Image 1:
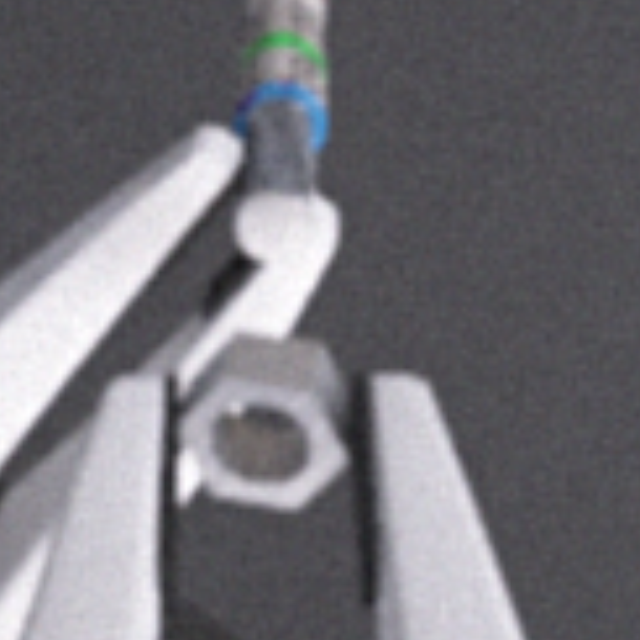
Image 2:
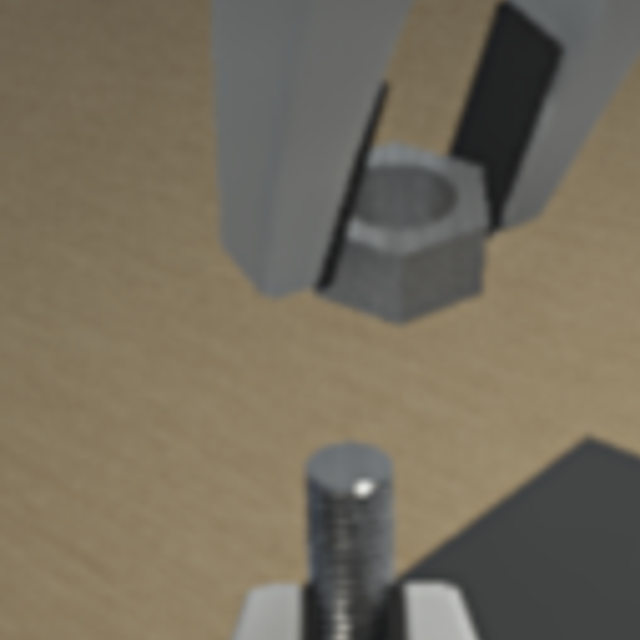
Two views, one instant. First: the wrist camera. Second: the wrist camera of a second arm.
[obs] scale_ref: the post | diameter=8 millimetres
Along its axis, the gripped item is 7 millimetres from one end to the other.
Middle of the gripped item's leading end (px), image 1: (272, 391)
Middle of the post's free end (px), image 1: (274, 227)
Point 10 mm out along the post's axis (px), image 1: (272, 272)
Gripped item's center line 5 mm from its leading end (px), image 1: (263, 430)
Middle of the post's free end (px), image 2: (349, 464)
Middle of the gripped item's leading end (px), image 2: (396, 267)
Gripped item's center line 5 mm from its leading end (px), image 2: (397, 215)
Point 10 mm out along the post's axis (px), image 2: (348, 362)
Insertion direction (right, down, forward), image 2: [0.01, 0.91, 0.42]
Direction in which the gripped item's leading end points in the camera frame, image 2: [0.00, 0.79, 0.61]
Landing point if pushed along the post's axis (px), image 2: (395, 495)
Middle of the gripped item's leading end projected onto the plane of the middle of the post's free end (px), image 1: (276, 283)
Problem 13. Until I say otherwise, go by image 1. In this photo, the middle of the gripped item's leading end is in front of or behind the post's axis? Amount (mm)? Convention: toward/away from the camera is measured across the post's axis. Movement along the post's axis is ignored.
Behind, 6 mm
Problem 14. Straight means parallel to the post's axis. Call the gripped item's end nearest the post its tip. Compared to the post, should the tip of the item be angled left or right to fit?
Left.
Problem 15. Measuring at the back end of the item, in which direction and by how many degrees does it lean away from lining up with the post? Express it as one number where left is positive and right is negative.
+6°
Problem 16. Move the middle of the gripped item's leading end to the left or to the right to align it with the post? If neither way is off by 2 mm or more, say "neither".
neither
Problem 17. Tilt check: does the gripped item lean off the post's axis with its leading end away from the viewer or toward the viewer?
Toward
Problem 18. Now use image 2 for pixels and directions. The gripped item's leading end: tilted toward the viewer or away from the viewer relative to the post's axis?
Away
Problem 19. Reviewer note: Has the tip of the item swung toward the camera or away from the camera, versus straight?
The tip has swung 12° away from the camera.
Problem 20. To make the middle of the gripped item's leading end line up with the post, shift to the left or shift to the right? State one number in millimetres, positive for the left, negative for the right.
+4
